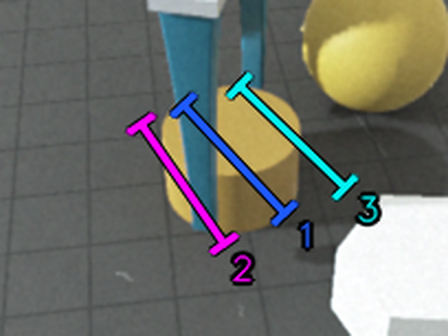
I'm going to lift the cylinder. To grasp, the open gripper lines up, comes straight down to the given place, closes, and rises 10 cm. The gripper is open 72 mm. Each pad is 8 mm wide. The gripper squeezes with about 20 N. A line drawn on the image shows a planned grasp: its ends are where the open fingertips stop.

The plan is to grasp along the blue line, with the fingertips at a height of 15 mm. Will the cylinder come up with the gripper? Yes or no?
Yes
